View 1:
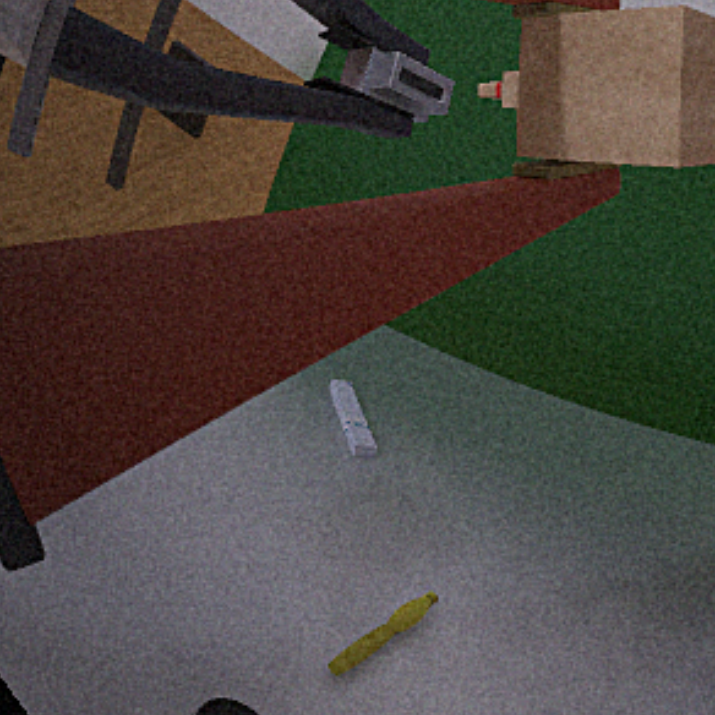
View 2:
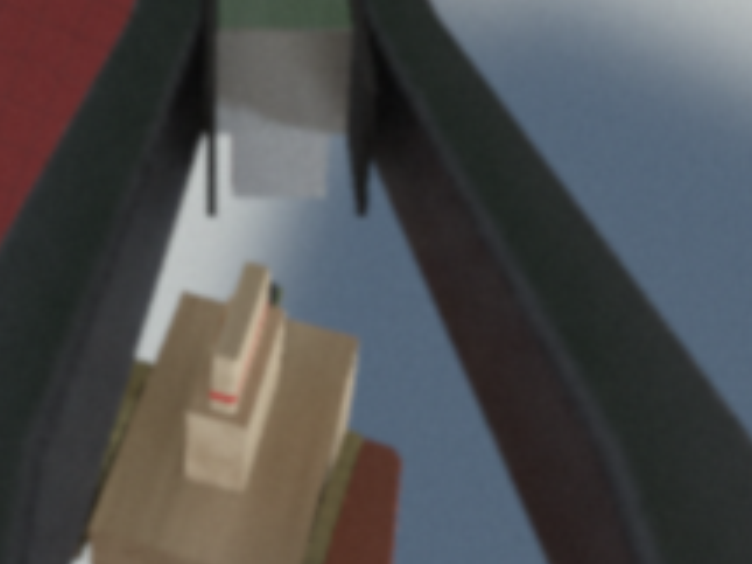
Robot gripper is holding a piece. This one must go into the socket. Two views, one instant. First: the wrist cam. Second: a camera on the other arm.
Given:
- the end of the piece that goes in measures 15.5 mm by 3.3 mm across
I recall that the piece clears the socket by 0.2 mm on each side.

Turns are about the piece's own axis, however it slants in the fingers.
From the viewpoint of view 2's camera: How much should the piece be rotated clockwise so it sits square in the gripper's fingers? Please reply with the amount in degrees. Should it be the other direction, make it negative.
3
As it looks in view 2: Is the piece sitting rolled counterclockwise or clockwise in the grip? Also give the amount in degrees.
3° counterclockwise
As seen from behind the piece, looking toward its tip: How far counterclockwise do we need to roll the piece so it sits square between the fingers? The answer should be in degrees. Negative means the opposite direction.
3
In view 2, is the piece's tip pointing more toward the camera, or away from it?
Toward
